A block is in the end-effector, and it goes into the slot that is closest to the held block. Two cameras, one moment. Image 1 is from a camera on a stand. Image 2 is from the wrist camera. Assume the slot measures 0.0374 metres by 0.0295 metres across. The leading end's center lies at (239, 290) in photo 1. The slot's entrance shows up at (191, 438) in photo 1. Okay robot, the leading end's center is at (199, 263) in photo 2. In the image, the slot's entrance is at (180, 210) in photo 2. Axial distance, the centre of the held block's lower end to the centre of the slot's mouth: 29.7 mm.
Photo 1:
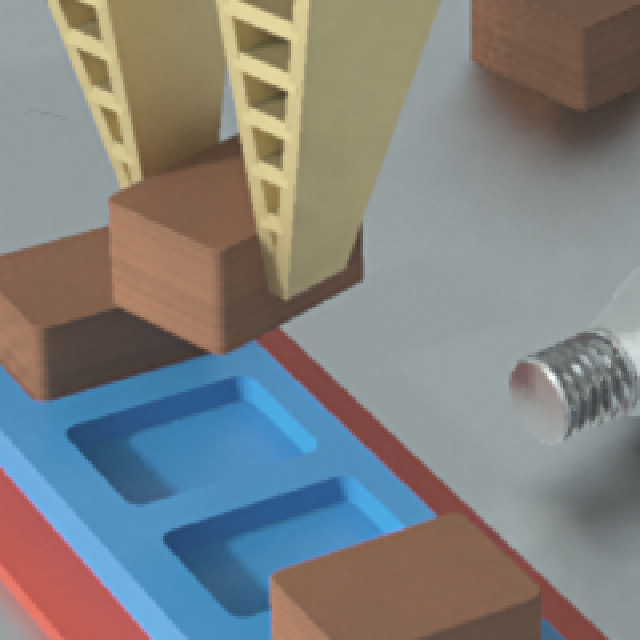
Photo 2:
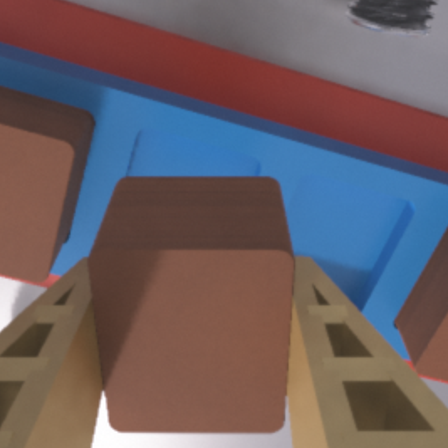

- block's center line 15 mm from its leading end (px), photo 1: (237, 215)
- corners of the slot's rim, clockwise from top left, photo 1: (59, 429), (247, 372), (324, 447), (132, 508)
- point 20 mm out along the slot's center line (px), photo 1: (187, 342)
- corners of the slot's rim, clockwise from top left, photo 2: (139, 124), (265, 160), (217, 285), (103, 257)
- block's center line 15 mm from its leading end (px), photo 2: (195, 323)
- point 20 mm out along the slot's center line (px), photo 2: (173, 263)
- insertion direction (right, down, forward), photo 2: [0.00, -0.41, 0.91]
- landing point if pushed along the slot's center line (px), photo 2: (205, 183)
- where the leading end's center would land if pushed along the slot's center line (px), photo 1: (244, 433)
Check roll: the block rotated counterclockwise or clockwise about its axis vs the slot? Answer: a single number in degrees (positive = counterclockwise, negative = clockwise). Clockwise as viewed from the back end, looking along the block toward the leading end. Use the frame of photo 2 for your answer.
17.3
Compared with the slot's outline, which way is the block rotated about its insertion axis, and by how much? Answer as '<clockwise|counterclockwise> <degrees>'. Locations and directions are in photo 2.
counterclockwise 17.3
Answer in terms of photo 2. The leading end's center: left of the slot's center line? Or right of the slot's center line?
right
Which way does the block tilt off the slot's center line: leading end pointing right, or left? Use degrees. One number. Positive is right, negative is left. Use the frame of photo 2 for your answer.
0.0
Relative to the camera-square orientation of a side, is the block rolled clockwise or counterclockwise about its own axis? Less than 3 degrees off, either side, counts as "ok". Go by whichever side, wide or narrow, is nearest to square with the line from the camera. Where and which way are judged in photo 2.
counterclockwise
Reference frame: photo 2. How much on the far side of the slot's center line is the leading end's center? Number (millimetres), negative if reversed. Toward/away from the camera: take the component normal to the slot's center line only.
-8.0
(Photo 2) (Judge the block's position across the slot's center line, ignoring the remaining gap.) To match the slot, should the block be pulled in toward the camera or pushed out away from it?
Pushed out
